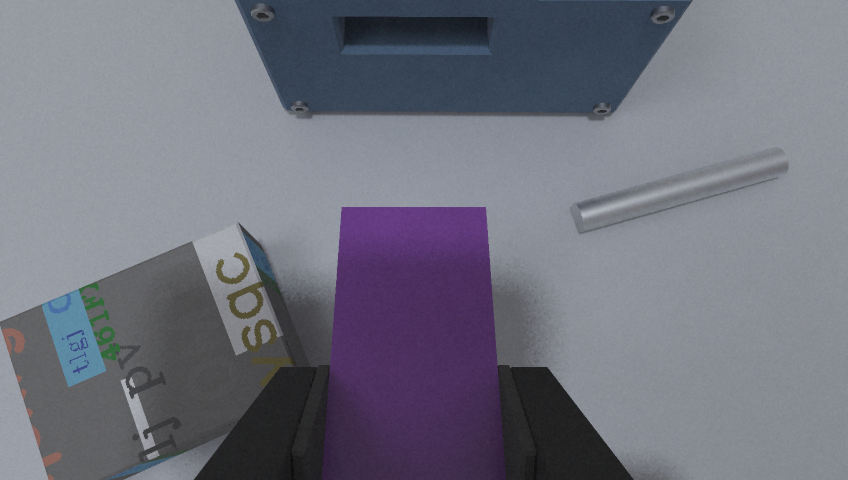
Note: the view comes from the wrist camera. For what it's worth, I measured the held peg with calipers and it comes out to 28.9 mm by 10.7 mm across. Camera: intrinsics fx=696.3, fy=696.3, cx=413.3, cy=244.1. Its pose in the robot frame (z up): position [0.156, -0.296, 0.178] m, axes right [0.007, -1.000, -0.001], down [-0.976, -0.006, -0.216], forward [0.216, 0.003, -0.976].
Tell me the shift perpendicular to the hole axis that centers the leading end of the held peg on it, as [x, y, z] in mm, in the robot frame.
[0.0, -0.2, 4.2]

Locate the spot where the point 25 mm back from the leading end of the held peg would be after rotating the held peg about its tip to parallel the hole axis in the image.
(412, 344)

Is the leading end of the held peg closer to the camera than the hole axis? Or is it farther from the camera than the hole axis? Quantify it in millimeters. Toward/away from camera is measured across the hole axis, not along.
4.2 mm farther

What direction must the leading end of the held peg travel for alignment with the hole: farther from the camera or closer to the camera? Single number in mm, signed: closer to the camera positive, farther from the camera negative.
4.2

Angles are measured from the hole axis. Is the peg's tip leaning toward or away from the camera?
It's leaning away from the camera.

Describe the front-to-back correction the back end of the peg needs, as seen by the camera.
Leaning away from the camera

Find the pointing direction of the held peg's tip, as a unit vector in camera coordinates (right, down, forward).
[0.00, -0.83, 0.56]

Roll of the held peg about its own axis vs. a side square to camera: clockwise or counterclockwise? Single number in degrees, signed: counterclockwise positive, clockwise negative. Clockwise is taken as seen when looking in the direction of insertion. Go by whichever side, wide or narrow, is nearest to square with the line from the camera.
0

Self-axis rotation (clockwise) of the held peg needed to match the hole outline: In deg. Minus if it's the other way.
0

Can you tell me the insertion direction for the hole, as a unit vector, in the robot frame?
[1.00, 0.00, 0.00]

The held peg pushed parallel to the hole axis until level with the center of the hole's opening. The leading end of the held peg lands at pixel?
(415, 46)

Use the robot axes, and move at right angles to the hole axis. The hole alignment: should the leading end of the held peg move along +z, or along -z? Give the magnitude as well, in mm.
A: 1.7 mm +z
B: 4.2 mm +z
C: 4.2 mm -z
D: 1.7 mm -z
B

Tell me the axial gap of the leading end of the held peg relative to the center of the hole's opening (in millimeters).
39.7

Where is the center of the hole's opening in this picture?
(416, 36)

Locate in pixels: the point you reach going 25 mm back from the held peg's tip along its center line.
(413, 331)
